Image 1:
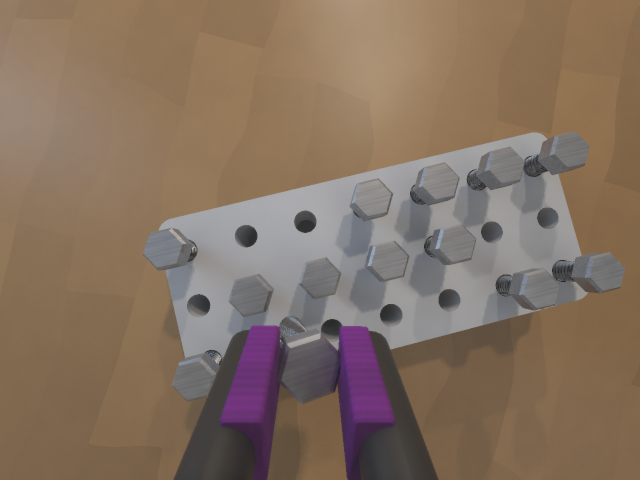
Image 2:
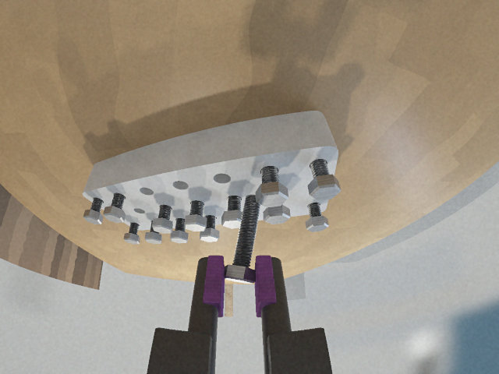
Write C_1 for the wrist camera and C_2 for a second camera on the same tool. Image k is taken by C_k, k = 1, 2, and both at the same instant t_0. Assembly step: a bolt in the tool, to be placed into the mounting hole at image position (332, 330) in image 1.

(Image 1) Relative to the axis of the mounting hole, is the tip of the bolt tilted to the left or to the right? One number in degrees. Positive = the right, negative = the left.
-11
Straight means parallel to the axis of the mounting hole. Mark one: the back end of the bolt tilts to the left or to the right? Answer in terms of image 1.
right
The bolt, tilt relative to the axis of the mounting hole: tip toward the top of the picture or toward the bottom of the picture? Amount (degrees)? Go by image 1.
Down, 1 degree
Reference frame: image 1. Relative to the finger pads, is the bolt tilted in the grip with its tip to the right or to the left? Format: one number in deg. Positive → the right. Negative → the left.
-11
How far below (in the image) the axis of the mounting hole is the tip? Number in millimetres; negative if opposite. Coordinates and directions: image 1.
-4.5
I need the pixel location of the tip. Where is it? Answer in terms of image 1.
(290, 327)
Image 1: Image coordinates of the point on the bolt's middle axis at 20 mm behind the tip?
(296, 339)
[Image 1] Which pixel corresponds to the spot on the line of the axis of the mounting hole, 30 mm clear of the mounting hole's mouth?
(338, 352)
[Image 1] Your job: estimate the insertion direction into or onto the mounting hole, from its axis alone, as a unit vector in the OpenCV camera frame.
[-0.02, 0.05, 1.00]
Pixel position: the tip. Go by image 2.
(253, 198)
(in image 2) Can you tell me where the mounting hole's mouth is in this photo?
(222, 178)
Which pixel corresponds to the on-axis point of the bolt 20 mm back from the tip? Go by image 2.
(248, 229)
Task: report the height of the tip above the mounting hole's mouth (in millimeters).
11.3 mm
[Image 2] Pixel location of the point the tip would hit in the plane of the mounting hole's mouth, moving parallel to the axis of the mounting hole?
(252, 182)
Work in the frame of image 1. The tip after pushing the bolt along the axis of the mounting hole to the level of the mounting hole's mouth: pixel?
(292, 321)
